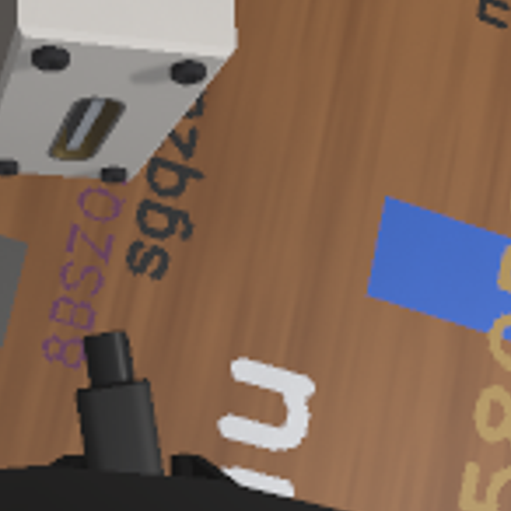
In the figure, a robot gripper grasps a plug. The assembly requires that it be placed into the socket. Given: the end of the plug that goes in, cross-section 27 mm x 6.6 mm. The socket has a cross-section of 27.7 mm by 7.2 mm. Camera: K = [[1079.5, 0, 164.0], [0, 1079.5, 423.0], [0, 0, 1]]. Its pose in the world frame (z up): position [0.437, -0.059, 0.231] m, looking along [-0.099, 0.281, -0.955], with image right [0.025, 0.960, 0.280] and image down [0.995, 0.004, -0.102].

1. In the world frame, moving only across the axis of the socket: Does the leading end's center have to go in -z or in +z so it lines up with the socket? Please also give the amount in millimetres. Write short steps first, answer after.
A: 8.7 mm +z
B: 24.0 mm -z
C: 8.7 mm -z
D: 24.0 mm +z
Move right ≈ -3.0 mm, along [0.00, 0.97, 0.22]
Move away from the camera ≈ 8.3 mm, along [0.00, 0.22, -0.97]
z: -3.0 × 0.22 + 8.3 × -0.97 = -8.7 mm
Final answer: C
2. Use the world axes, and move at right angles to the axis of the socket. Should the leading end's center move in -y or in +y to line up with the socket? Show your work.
Move right ≈ -3.0 mm, along [0.00, 0.97, 0.22]
Move away from the camera ≈ 8.3 mm, along [0.00, 0.22, -0.97]
y: -3.0 × 0.97 + 8.3 × 0.22 = -1.1 mm
Final answer: -y
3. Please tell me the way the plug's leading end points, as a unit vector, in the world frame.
[-0.98, -0.16, 0.08]
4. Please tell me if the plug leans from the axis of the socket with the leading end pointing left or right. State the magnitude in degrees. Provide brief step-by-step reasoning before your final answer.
Leading end at [107, 338]
20 mm back along its center line: [126, 463]
If it were straight, that would be at [109, 464]
The difference has a component of 17.6 px right
At about 6.38 px/mm, that's 17.6 / 6.38 = 2.8 mm
Its back end leans asin(2.8 / 20) = 8° that way, so its leading end points left
Final answer: 8° left
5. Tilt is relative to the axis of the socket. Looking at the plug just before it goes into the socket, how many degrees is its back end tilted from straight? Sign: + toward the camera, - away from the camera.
-7°
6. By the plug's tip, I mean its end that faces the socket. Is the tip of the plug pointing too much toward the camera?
Yes
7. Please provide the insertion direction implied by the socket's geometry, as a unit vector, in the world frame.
[-1.00, 0.00, 0.00]
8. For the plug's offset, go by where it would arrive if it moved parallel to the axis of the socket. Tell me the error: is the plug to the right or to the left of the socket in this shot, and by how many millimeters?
To the right, 3.0 millimeters
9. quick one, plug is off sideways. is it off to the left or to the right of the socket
to the right
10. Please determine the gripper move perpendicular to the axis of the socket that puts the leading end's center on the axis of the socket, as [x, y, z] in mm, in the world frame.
[0.0, -1.1, -8.7]
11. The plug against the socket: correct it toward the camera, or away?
away
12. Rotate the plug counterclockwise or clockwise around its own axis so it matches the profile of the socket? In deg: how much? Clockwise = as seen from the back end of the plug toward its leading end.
16° clockwise
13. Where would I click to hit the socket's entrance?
[84, 131]
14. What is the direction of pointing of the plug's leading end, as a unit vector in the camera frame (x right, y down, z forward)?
[-0.16, -0.99, -0.02]
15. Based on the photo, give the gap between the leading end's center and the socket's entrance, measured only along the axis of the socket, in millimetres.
36.7
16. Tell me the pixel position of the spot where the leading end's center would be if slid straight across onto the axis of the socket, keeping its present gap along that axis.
[88, 347]
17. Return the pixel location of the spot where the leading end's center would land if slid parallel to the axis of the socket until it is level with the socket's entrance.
[102, 112]
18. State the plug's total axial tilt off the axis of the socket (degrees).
10
